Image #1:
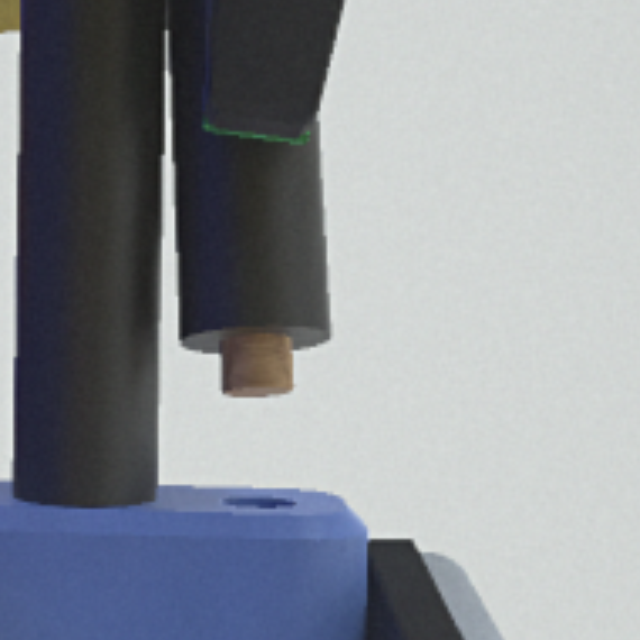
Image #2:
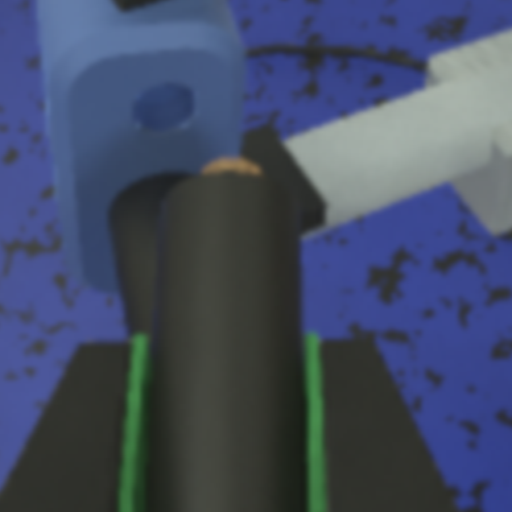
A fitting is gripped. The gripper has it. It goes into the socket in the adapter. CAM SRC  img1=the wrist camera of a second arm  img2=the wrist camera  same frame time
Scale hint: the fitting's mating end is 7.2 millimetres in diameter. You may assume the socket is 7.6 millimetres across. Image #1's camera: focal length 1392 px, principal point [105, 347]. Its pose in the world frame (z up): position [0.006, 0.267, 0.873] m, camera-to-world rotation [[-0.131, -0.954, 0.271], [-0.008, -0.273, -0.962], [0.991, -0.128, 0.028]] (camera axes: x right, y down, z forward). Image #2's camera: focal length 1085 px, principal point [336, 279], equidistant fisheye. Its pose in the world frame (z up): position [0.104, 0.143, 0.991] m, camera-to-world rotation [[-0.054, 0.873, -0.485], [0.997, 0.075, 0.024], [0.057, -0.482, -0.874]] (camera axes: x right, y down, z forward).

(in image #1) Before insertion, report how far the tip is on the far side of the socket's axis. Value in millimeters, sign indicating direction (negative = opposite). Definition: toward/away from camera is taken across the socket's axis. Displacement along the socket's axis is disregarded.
-6

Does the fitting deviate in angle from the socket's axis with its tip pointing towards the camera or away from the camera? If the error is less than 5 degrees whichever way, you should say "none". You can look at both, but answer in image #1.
towards

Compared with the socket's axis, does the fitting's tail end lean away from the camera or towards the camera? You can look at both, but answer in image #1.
away

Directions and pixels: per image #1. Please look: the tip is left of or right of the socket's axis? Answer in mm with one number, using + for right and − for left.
0
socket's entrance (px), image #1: [258, 502]
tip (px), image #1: [257, 392]
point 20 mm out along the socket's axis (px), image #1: [262, 309]
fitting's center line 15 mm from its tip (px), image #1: [250, 246]
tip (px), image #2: [231, 178]
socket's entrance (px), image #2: [165, 109]
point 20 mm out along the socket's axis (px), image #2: [196, 238]
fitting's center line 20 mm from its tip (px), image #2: [228, 333]
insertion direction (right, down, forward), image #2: [-0.26, -0.77, 0.58]
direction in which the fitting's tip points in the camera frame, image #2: [-0.04, -0.82, 0.57]
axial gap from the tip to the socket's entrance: 12 mm
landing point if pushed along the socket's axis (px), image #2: [211, 107]
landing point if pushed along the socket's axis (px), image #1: [255, 509]

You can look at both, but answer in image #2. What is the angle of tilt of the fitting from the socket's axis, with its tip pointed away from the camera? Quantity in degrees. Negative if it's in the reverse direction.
-1.0
